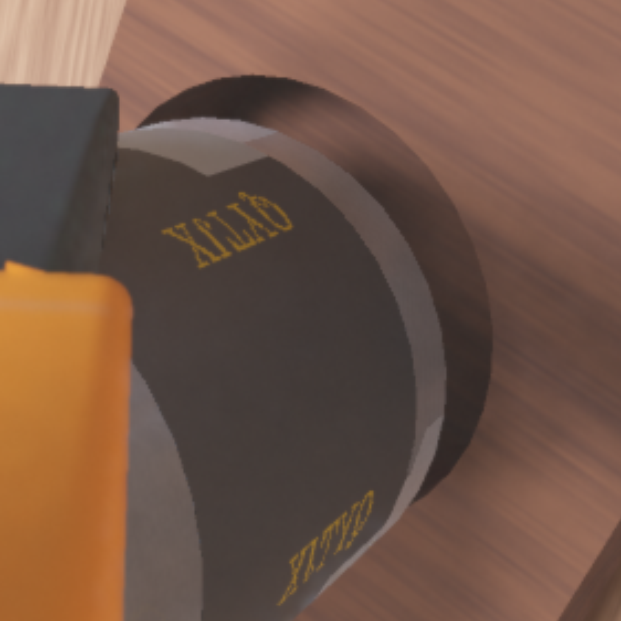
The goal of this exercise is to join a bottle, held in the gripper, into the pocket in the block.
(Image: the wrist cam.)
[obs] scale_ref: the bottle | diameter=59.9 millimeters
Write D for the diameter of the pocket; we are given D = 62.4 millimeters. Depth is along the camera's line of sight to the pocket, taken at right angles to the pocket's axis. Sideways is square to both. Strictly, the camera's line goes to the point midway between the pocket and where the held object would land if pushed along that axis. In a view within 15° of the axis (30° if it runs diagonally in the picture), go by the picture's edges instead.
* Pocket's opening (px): x=275, y=307
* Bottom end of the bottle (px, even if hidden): x=225, y=351
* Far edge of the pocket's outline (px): x=127, y=391
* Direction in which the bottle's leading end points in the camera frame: [0.47, -0.20, 0.86]
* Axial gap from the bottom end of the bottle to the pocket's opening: 12.6 mm
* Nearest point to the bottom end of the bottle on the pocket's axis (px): x=222, y=337
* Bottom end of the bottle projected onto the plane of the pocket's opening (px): x=278, y=321
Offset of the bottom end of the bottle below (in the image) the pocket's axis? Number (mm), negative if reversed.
1.8
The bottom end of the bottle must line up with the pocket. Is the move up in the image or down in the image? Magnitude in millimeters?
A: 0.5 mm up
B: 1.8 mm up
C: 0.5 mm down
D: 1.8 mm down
B
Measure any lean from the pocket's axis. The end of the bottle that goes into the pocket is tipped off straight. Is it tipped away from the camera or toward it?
away
